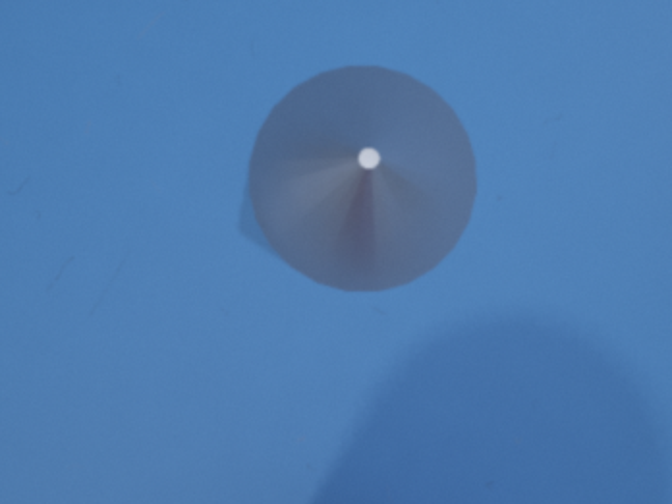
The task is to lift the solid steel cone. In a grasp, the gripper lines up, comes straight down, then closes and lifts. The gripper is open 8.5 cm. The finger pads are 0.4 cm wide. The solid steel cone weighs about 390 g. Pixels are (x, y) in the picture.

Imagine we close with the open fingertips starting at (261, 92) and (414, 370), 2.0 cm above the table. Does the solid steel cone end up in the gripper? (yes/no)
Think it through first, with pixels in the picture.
Way in: clear.
The fingers overlap it by 0.5 cm from their tips.
They only catch its edge, so the first finger pushes it aside.
Answer: no
